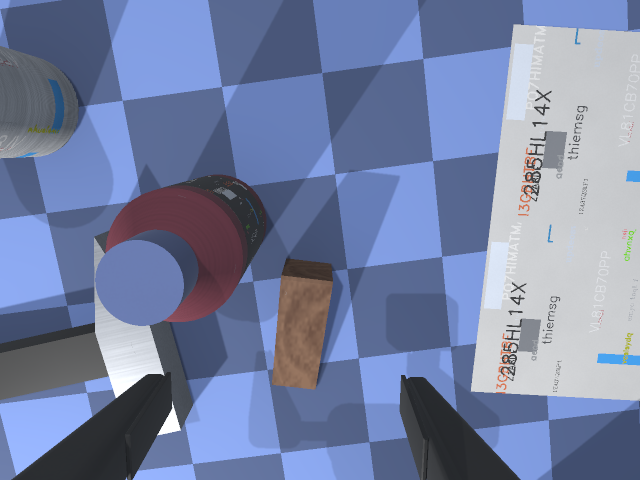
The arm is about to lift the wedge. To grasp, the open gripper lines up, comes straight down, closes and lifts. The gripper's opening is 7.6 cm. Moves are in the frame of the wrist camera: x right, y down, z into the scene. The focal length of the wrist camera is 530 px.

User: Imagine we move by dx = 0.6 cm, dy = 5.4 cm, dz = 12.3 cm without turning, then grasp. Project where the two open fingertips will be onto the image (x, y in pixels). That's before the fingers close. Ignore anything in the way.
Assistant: (242, 423) and (377, 425)

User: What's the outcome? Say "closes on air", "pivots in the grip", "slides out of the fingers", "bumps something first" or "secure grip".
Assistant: closes on air

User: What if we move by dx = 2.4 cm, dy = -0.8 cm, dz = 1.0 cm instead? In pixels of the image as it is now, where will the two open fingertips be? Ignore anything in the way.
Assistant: (247, 358) and (463, 361)

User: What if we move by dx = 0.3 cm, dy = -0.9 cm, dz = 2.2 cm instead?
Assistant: (196, 349) and (399, 352)

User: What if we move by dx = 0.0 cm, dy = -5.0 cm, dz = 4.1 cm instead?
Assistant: (199, 239) and (385, 241)

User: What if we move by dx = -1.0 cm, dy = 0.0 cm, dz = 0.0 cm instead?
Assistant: (141, 390) and (370, 393)
